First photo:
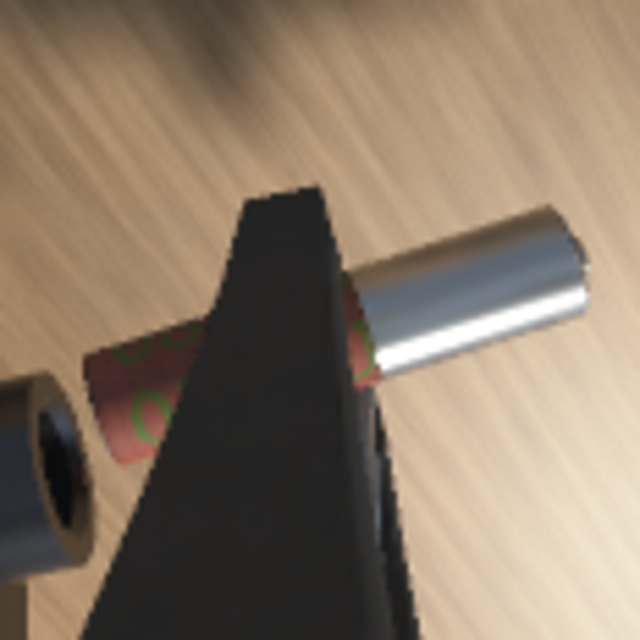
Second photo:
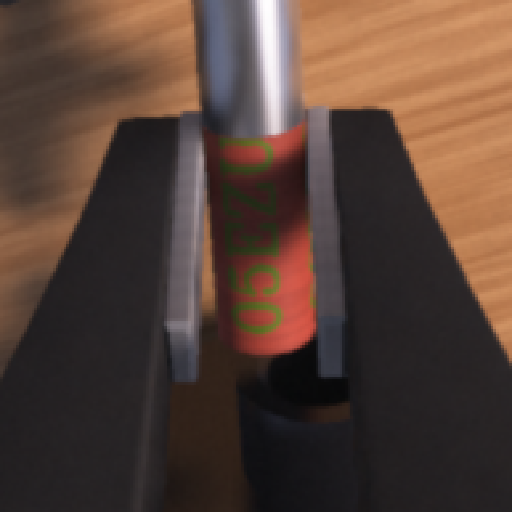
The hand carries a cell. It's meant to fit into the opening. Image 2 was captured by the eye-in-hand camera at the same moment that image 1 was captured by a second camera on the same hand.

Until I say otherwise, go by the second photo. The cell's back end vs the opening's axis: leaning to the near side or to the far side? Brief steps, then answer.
If it were straight, the cell would be seen about 51° from end-on
It's seen about 60° from end-on
Its back end leans 60 - 51 = 9° to the far side, so its tip points to the near side
Final answer: far side
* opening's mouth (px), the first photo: (64, 467)
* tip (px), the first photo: (99, 411)
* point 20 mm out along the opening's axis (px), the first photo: (277, 421)
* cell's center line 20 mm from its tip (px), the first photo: (314, 341)
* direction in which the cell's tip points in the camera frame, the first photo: [-0.95, 0.31, -0.03]
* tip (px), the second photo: (266, 332)
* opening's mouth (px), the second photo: (318, 365)
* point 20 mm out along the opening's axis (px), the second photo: (313, 214)
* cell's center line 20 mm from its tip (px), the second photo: (255, 161)
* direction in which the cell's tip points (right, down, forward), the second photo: [0.06, 0.92, 0.39]
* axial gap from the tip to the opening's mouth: 5.1 mm
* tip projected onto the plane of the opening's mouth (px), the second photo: (268, 368)
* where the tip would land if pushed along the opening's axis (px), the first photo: (44, 423)

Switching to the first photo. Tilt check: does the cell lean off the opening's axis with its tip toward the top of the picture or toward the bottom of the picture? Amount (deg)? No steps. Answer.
6° down

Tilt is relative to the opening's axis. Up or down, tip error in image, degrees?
Down 6°

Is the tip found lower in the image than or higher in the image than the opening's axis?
higher
